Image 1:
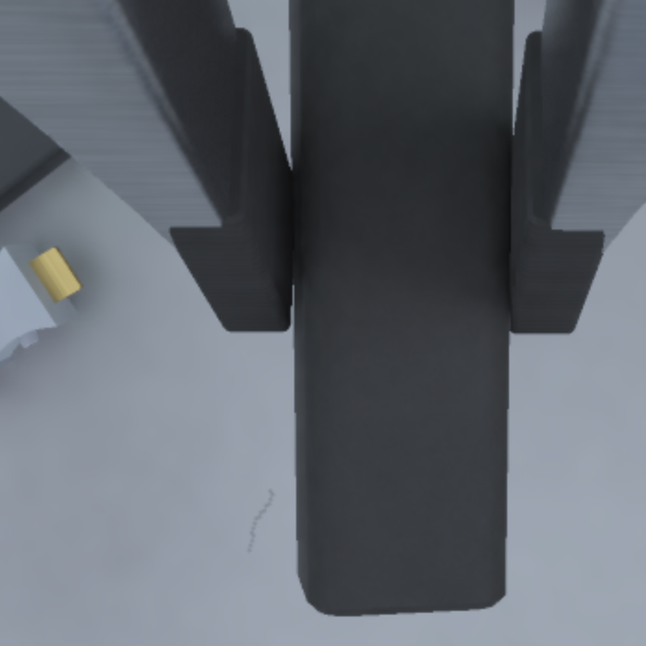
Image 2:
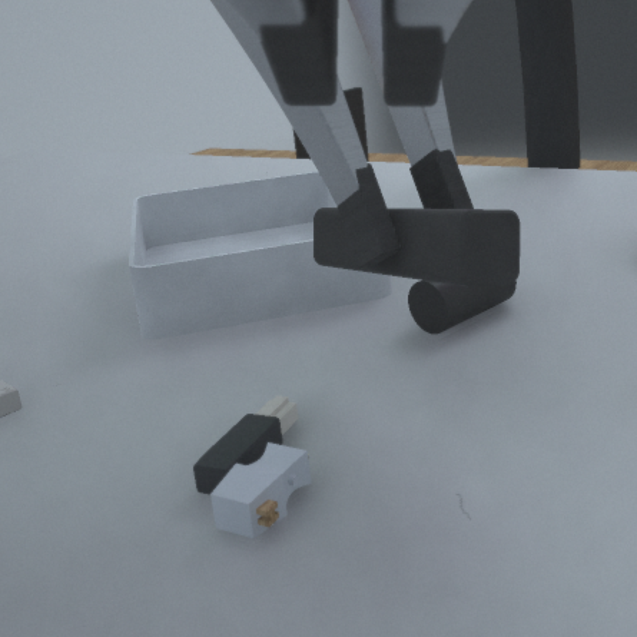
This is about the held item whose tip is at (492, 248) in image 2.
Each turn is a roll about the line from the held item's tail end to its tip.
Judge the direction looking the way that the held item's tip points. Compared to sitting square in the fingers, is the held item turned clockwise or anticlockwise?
Anticlockwise
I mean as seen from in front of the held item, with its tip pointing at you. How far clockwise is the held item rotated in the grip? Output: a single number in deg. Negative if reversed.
12.1
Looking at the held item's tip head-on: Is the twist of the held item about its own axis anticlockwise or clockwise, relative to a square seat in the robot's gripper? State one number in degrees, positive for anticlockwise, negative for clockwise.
-12.1
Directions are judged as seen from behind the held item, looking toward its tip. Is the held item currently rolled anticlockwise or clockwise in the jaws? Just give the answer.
Anticlockwise
